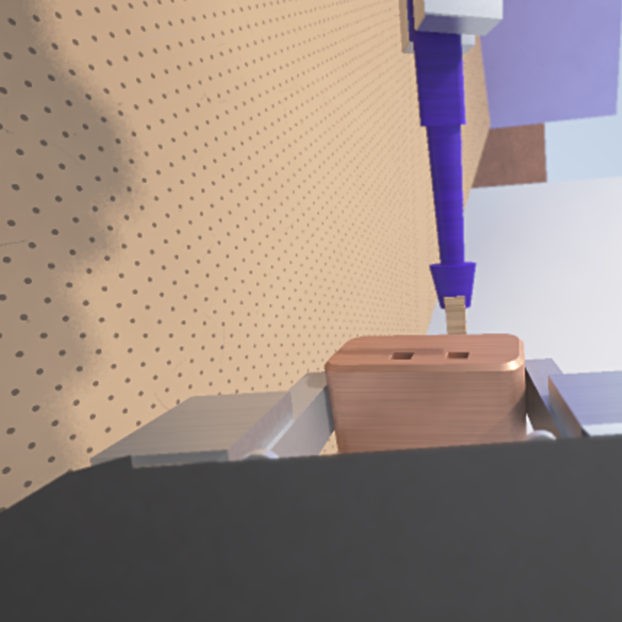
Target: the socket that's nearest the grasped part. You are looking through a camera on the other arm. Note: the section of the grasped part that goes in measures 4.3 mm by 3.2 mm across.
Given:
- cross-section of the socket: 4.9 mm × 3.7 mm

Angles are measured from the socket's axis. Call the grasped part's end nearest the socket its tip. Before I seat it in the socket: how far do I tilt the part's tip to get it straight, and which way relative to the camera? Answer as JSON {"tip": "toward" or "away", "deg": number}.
{"tip": "toward", "deg": 6.9}
